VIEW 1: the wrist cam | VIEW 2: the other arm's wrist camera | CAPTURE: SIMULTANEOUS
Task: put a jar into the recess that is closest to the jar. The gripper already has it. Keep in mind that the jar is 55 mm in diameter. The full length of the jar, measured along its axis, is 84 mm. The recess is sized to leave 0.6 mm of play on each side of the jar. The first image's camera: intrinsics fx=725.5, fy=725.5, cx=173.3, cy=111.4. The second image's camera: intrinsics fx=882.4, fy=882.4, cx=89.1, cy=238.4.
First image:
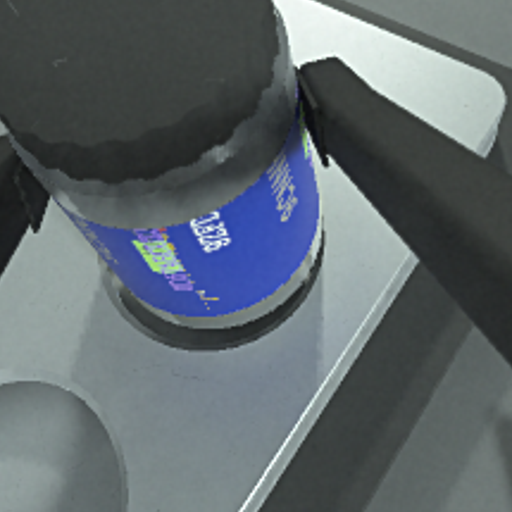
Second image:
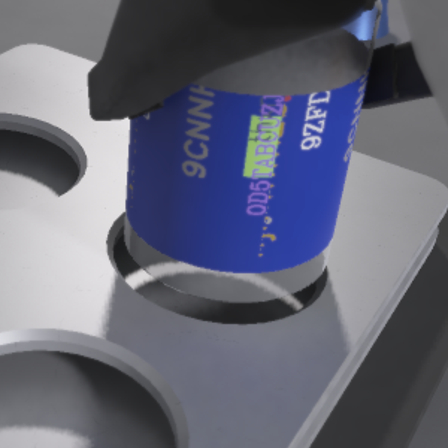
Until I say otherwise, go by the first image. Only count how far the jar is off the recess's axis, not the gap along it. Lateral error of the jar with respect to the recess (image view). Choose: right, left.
Right
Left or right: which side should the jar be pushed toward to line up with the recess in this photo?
left
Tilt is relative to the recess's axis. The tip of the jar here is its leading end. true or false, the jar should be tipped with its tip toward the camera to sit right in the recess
false
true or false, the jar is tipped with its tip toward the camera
true
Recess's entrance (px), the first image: (207,235)
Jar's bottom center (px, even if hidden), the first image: (216,227)
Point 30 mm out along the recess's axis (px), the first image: (186,181)
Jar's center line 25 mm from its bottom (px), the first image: (194,181)
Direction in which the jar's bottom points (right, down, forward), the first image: [0.25, 0.56, 0.79]
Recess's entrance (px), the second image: (216,252)
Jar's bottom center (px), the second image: (224,244)
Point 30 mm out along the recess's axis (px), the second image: (234,156)
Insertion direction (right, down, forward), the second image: [-0.07, 0.82, 0.57]
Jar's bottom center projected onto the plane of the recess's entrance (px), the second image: (223,248)
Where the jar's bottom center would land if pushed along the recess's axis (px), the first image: (216,229)
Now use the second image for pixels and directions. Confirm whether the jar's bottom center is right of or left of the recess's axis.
Right
